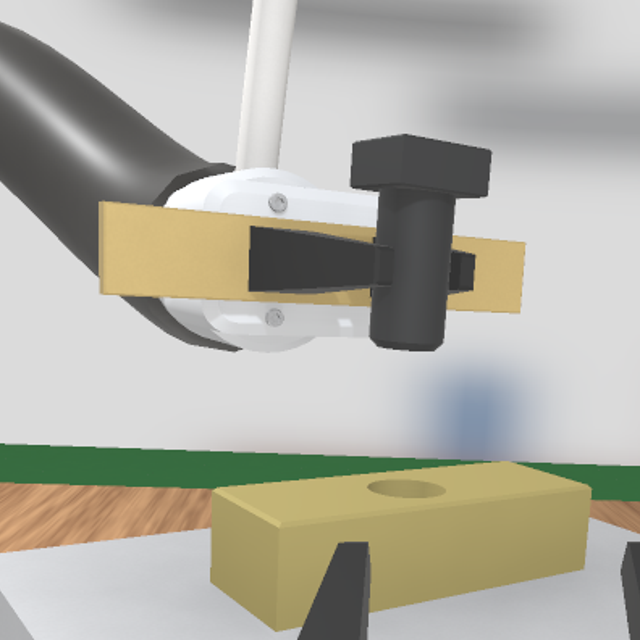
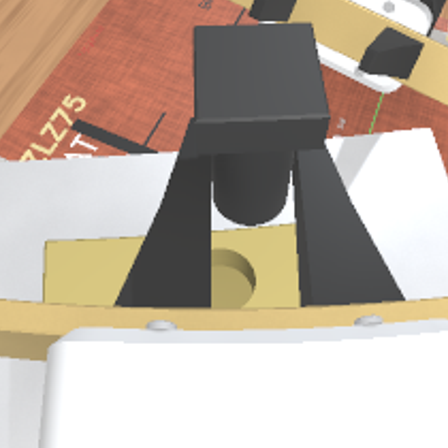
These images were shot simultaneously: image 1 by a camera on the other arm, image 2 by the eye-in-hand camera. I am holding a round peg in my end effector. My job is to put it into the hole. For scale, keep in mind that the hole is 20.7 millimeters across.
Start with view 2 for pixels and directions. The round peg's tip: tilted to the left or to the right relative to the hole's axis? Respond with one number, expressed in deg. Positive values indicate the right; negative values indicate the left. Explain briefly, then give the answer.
Tip at (249, 196)
30 mm back along its center line: (254, 124)
If it were straight, that would be at (256, 126)
The difference has a component of 2.1 px to the left
At about 4.88 px/mm, that's 2.1 / 4.88 = 0.4 mm
Its tail end leans asin(0.4 / 30) = 1° that way, so its tip points to the right
So: 1
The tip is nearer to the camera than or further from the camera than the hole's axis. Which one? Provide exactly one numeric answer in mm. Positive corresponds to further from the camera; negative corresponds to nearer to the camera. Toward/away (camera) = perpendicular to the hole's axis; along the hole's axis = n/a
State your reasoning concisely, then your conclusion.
View 2: tip at (249, 196), hole at (219, 280)
View 1: tip at (405, 348), hole at (406, 488)
Let g be the gap along the axis, d the offset away from view 2's camera, and s the offset to the right in view 2
s ≈ 6.3 mm
In view 2 it looks 20.6 mm out along the axis: 0.36 g + 0.93 d - 0.04 s = 20.6
In view 1 it looks 34.0 mm out along the axis: 0.97 g - 0.21 d - 0.1 s = 34.0
Solving: g = 37.4 mm, d = 7.9 mm
So: 7.9
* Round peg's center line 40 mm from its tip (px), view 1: (418, 178)
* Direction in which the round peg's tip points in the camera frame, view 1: [-0.08, 0.98, 0.18]
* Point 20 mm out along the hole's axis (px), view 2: (220, 253)
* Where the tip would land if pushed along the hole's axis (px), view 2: (243, 257)
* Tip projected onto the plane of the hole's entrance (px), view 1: (397, 497)
